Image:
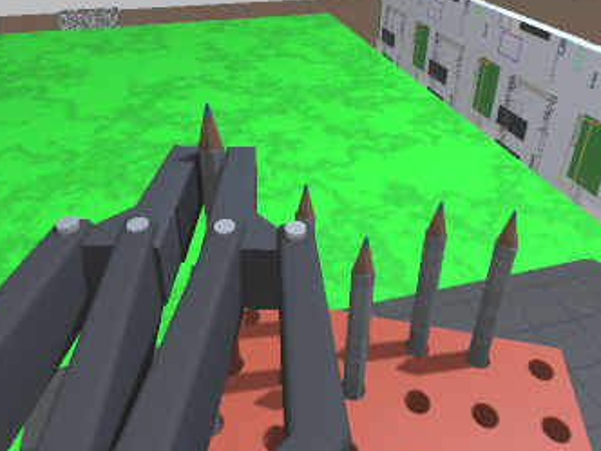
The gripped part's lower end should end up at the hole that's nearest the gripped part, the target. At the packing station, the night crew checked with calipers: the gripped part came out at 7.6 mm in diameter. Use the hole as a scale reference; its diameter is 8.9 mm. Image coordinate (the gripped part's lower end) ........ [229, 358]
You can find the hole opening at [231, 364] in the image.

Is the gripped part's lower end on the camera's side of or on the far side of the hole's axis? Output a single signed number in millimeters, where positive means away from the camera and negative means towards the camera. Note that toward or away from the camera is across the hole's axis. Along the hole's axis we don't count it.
-3
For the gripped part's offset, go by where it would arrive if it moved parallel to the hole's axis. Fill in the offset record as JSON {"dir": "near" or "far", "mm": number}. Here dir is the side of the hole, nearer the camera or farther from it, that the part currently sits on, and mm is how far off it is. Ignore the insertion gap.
{"dir": "near", "mm": 3}
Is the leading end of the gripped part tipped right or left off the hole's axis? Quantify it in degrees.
right, 1°
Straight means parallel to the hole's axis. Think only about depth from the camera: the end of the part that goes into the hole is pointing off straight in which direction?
Away from the camera
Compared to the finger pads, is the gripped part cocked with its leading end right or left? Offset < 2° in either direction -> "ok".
ok
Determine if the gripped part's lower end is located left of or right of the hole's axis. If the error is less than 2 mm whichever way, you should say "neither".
neither
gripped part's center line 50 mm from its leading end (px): [221, 265]
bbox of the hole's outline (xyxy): [220, 354, 243, 374]
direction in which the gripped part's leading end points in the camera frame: [-0.02, 0.85, 0.52]
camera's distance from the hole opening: 21.5 cm
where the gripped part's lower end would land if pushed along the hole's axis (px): [230, 370]
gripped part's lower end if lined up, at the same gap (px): [230, 351]
